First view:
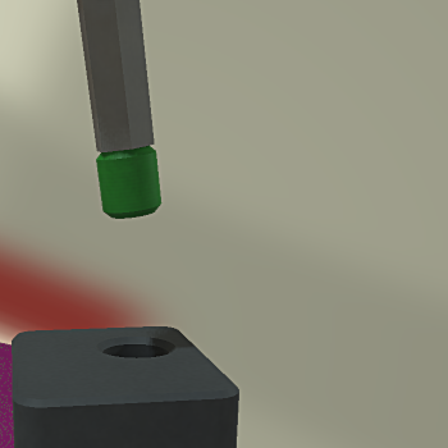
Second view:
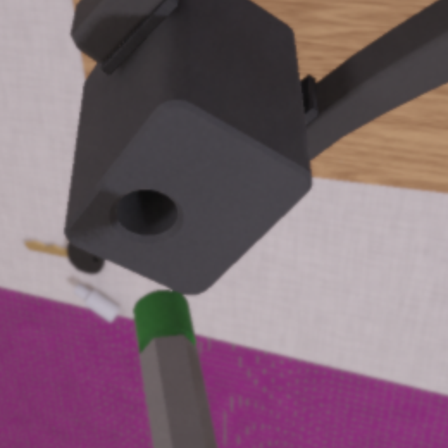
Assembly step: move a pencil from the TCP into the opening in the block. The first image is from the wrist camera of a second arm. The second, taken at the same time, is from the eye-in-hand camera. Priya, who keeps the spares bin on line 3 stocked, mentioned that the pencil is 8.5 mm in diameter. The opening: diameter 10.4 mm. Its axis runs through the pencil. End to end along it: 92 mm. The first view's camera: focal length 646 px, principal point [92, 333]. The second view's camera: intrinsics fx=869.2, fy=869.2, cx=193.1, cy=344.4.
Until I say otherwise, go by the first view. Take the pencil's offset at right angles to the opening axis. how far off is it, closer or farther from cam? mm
closer, 3.4 mm
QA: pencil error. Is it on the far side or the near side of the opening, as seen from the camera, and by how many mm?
Near side, 3.4 mm
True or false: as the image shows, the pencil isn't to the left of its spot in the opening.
False
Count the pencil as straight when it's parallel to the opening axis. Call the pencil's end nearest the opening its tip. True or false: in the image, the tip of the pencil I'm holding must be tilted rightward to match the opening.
False
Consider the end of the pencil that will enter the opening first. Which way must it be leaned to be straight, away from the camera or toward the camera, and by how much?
Toward the camera, 6°
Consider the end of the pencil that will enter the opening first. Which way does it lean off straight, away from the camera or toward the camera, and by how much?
Away from the camera, 6°
